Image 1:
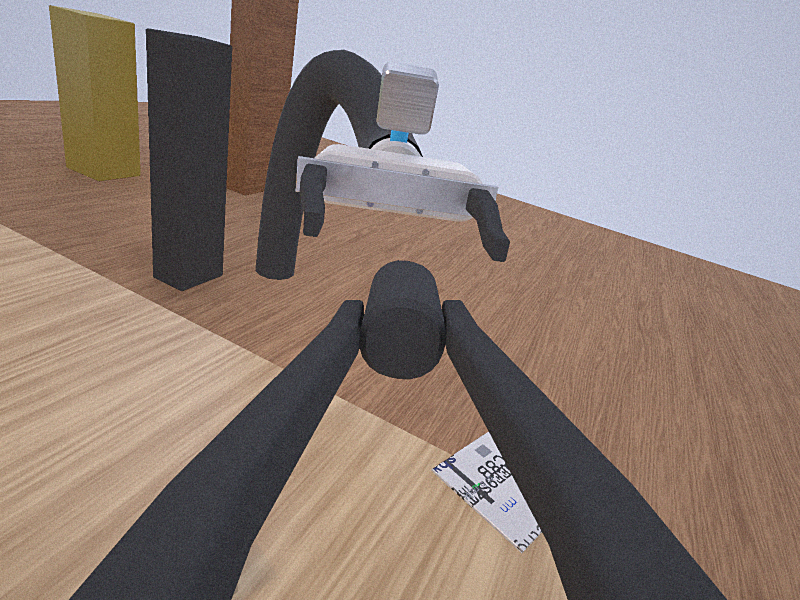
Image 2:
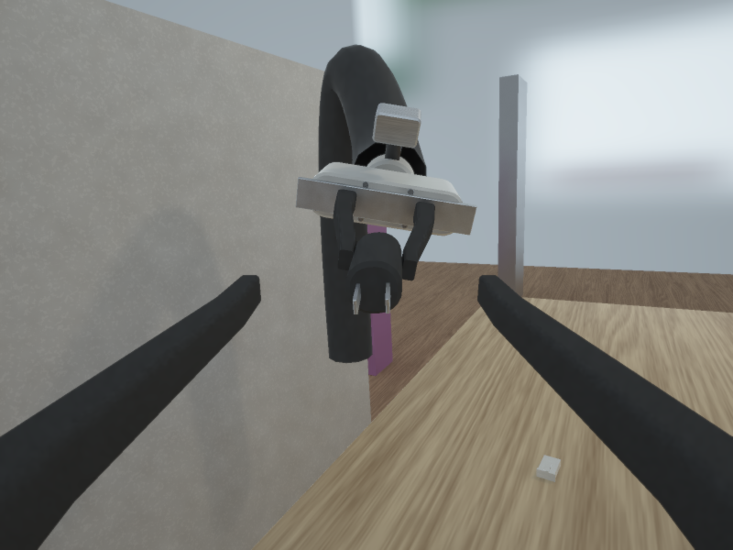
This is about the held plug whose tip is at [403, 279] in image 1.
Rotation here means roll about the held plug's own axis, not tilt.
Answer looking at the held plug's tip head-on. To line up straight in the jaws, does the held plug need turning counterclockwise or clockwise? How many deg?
clockwise, 12°

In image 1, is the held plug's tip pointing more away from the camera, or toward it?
away

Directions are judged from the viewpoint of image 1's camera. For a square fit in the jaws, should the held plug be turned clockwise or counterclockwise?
counterclockwise
